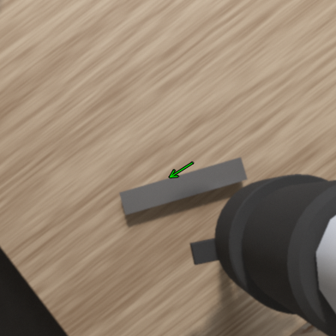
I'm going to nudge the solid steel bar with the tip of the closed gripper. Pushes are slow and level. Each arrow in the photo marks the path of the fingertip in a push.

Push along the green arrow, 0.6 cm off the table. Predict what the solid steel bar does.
It slides along with almost no turn.
